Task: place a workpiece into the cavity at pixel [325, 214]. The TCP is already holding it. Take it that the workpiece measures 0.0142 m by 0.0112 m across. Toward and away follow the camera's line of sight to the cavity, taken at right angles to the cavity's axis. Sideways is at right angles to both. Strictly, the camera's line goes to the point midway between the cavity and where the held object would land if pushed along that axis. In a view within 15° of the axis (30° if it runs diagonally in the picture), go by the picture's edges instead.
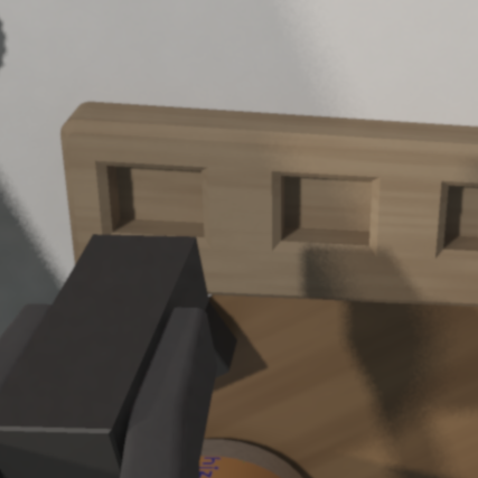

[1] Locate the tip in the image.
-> (153, 266)
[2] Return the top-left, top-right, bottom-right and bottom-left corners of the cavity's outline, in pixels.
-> (279, 178), (371, 184), (369, 249), (279, 244)
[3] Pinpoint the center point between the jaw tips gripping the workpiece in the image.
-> (122, 338)
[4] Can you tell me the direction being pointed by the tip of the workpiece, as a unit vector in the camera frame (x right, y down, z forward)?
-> [0.02, -0.60, 0.80]
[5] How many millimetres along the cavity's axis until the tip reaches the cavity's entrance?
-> 44 mm
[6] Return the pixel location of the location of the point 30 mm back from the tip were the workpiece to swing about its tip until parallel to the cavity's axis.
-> (93, 396)
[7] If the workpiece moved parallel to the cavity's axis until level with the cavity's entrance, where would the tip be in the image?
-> (208, 144)
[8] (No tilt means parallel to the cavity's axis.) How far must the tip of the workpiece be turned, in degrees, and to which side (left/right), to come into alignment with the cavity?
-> 2 degrees, left
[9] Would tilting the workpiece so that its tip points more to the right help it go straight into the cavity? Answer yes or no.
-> no
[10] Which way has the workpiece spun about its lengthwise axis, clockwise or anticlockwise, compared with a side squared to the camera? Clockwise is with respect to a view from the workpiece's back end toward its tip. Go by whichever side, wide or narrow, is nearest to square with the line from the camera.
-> Anticlockwise
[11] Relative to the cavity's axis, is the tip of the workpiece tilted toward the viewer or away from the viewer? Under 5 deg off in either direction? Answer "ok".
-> Toward
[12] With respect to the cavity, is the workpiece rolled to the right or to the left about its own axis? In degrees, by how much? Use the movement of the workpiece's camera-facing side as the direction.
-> Left, 5 deg
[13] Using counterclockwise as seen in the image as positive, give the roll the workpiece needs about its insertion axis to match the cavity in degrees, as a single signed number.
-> -5
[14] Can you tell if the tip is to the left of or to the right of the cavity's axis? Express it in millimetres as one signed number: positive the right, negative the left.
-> -23
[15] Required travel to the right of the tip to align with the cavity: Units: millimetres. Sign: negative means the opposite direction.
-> 23
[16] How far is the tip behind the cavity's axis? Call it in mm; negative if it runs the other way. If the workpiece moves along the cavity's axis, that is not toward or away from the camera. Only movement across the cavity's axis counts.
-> -7
